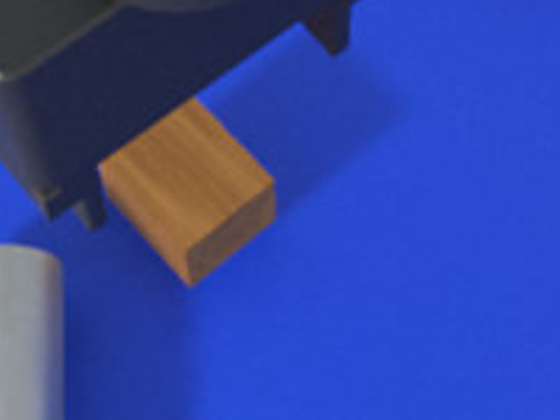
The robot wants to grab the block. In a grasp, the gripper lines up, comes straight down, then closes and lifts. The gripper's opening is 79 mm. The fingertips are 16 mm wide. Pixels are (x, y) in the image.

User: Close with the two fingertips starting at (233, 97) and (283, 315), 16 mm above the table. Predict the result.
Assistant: It slips out as the fingers close.
